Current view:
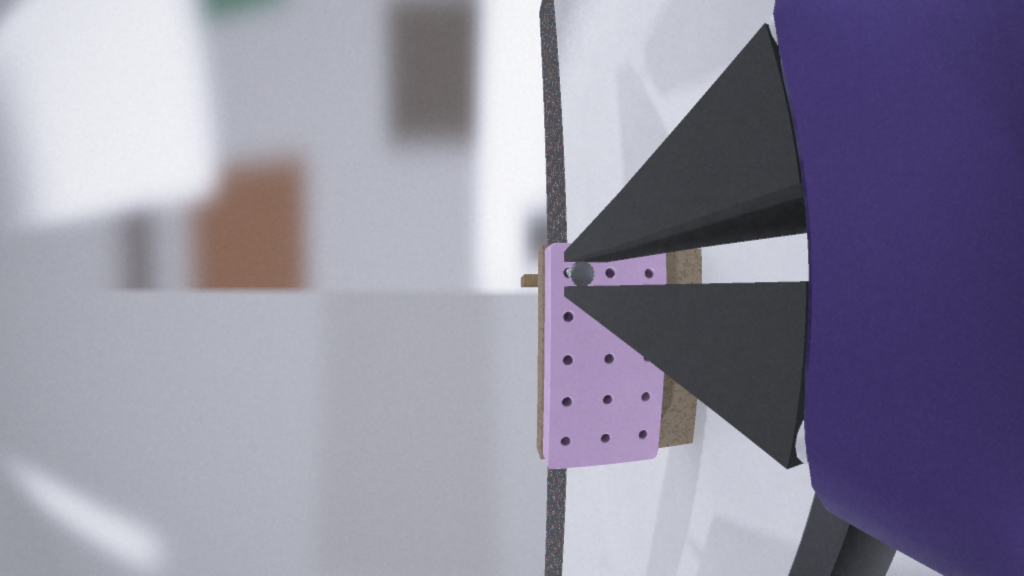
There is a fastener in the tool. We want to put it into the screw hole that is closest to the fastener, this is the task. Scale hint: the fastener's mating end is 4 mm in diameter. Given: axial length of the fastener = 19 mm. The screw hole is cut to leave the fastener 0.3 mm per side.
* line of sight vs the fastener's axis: 13 degrees
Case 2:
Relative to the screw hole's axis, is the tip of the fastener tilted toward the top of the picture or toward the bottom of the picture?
up
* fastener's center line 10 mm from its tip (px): (576, 272)
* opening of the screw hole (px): (568, 272)
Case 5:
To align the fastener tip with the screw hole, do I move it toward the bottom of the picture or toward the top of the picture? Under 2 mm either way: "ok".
ok
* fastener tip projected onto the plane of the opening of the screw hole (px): (567, 272)
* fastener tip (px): (570, 271)
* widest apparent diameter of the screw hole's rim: 10 px
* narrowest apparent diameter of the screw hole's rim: 10 px
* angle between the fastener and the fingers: 5 degrees
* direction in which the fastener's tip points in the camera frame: [-0.08, -0.08, 0.99]
